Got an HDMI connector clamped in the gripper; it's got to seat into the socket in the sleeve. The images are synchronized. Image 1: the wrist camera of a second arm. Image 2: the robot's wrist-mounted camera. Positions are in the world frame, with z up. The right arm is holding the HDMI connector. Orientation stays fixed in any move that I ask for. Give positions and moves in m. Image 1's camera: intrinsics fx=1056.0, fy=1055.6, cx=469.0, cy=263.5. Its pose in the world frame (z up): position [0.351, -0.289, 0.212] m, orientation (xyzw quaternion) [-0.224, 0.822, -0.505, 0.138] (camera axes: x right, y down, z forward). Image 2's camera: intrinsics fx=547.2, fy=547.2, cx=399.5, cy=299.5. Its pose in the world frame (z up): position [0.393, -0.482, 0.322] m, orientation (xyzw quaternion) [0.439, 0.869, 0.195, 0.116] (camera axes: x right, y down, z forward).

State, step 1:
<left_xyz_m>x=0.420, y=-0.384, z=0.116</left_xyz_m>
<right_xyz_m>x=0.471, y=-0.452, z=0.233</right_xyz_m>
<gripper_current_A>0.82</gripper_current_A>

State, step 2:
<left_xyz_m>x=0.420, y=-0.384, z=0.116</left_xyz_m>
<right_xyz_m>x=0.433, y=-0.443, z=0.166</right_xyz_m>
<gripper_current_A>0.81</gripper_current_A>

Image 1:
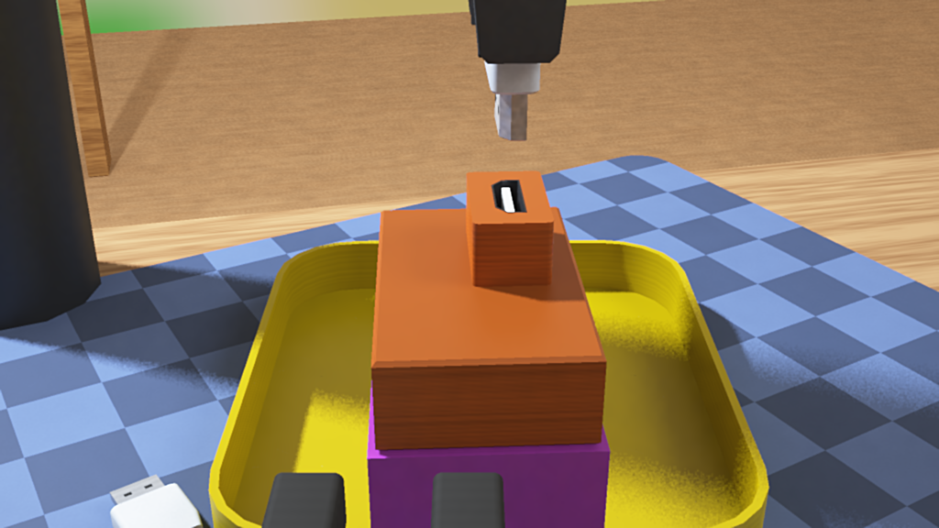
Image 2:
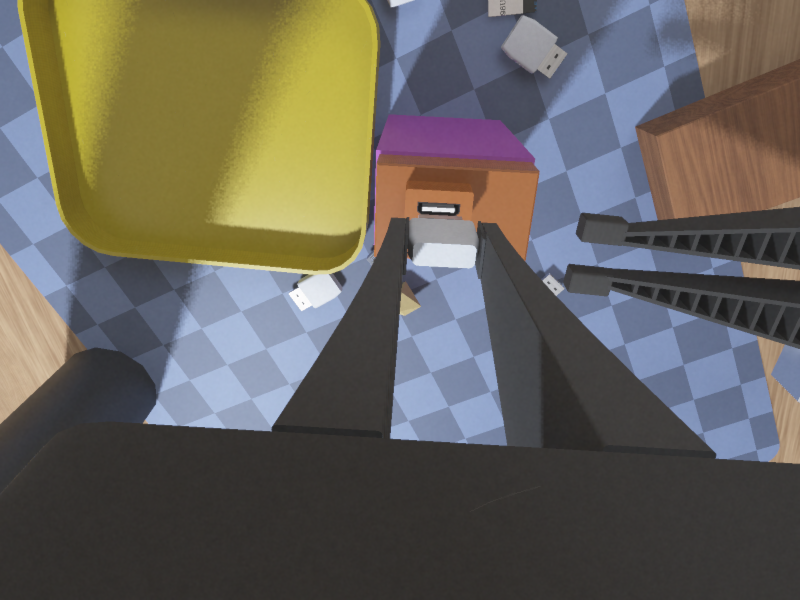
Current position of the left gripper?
x=0.420, y=-0.384, z=0.116
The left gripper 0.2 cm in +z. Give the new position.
x=0.420, y=-0.384, z=0.118
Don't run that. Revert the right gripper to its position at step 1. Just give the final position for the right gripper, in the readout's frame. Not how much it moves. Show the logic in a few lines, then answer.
Now at x=0.433, y=-0.443, z=0.166
Move by x=0.038, y=-0.009, z=0.067
x: 0.433 + 0.038 = 0.471
y: -0.443 - 0.009 = -0.452
z: 0.166 + 0.067 = 0.233
=> x=0.471, y=-0.452, z=0.233
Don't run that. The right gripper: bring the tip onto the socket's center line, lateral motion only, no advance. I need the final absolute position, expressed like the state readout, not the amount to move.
x=0.433, y=-0.443, z=0.166
